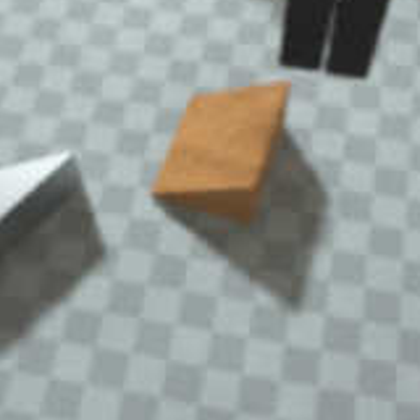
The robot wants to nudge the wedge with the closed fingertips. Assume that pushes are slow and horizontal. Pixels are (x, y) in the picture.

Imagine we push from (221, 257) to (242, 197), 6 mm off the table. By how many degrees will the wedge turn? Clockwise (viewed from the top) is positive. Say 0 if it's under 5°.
-11
